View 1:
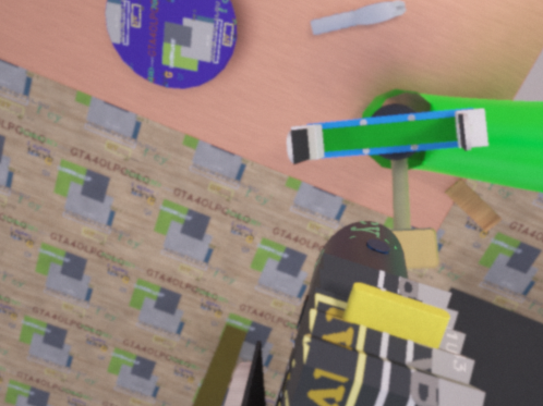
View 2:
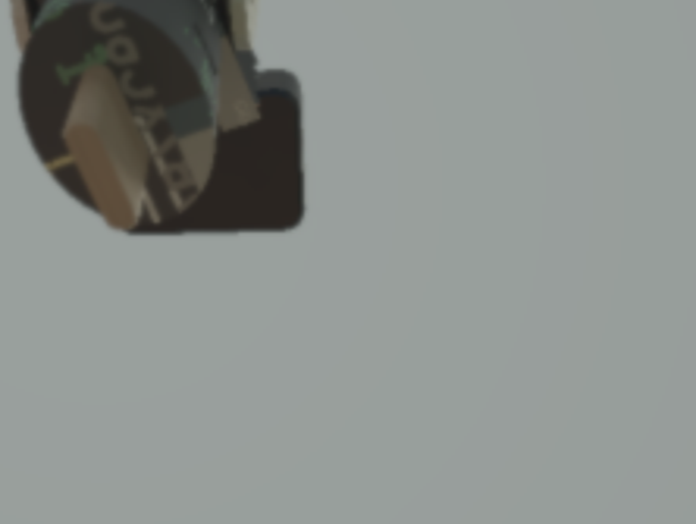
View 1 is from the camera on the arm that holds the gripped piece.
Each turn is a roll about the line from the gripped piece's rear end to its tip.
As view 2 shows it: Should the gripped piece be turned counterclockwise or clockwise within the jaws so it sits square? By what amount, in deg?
Clockwise, 17.4°

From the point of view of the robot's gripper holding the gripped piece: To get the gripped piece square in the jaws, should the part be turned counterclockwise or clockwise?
Counterclockwise

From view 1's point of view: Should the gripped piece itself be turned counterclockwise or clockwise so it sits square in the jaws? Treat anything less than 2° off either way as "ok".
Counterclockwise
